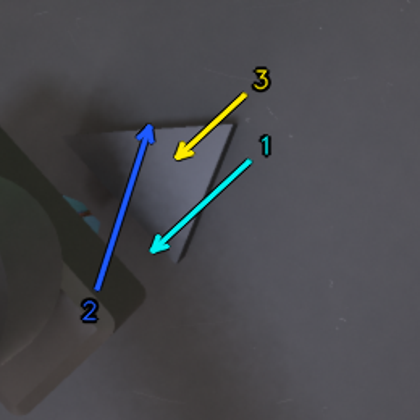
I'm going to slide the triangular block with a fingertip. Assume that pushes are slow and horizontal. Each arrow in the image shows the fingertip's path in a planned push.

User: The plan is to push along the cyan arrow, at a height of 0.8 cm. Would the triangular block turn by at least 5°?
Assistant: Yes
